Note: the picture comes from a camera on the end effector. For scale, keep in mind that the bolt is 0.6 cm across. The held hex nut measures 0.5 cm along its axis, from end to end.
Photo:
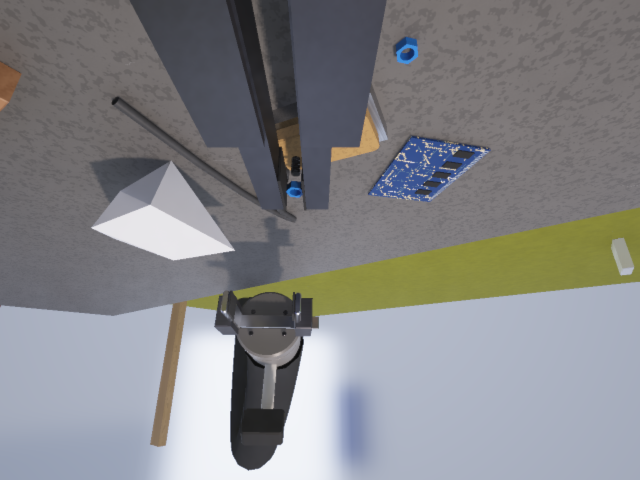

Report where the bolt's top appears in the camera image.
x=295, y=174
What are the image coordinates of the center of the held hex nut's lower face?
x=295, y=185
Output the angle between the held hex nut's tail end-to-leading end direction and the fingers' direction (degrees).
84
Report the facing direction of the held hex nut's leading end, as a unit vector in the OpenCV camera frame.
[0.04, -0.89, 0.46]
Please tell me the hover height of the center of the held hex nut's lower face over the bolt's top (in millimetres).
10
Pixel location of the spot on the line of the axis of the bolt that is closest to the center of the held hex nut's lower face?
x=295, y=188
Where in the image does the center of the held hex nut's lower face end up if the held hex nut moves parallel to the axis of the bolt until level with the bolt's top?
x=296, y=171
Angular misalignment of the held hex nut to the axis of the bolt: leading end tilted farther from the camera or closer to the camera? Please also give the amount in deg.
6 deg farther
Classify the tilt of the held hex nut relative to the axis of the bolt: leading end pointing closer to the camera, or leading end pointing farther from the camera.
farther
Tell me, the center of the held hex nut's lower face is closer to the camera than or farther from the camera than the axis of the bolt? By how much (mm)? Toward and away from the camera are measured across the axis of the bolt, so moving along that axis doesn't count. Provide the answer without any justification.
4 mm closer
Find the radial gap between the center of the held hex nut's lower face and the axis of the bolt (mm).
4
